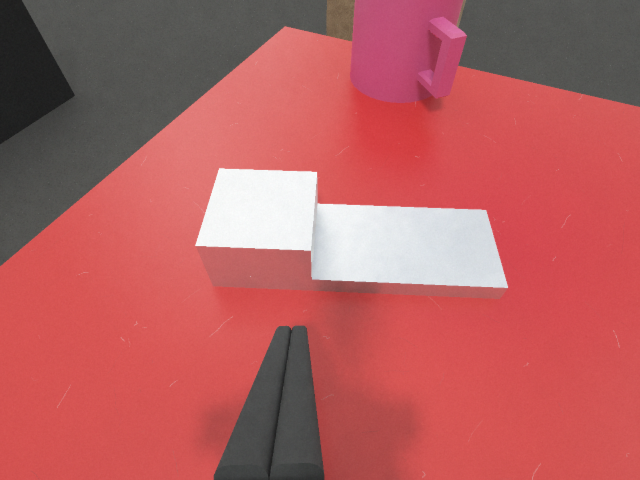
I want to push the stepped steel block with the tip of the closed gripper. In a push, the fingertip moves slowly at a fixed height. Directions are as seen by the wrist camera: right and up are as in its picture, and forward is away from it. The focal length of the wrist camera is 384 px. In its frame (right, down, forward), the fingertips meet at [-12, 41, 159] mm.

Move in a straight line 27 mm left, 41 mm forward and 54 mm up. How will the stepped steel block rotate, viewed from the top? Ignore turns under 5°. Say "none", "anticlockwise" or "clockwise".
clockwise

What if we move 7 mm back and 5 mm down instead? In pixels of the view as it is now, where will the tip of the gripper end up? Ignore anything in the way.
[290, 355]

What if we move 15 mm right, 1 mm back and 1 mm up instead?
[328, 336]

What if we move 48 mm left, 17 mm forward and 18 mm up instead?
[188, 290]

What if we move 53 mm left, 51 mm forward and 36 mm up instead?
[202, 248]
